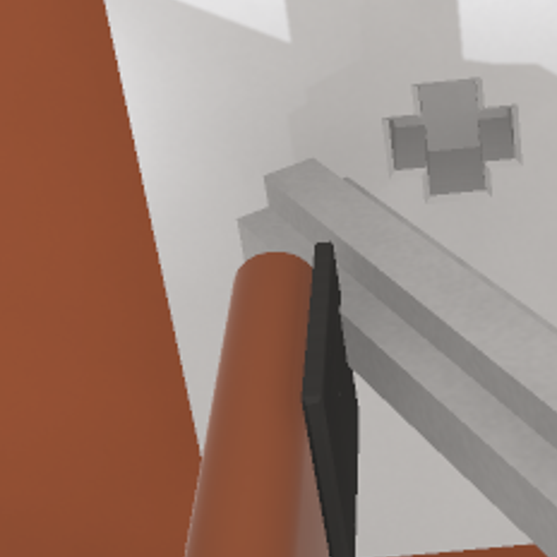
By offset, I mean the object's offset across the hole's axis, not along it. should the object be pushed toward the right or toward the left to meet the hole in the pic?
toward the right
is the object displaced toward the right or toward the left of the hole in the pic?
toward the left
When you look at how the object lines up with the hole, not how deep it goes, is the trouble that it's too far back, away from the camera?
Yes
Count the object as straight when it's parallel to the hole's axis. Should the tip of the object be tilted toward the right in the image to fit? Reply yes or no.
yes
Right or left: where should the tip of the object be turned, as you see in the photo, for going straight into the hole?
right
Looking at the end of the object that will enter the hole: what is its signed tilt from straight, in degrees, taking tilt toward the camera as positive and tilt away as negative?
-5°
